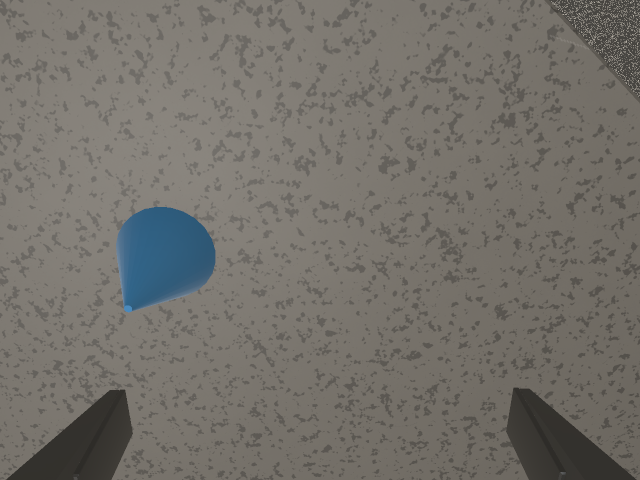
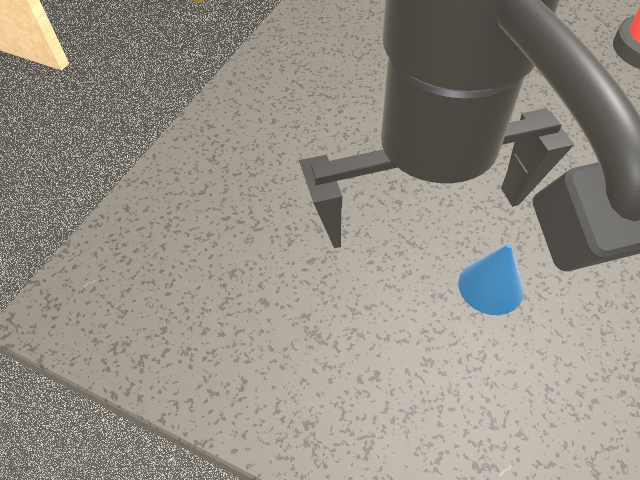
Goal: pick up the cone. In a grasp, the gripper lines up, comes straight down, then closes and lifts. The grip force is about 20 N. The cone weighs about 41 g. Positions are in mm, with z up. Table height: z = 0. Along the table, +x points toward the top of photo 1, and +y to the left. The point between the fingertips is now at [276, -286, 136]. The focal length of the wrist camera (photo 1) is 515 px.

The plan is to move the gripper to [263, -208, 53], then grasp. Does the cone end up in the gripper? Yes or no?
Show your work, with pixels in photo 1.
Open fingertips: [18, 306] and [261, 305]
Their height above the table: 53 mm
Way in: clear.
The fingers overlap it by 6 mm from their tips.
Width at the pads: 7 mm
Once gripped, the pads press on it about 25° from head-on.
Weight: about 41 g
Center of mass: [157, 266], 0 mm horizontally from the middle of where it's gripped
The pads can hold that.
Answer: Yes
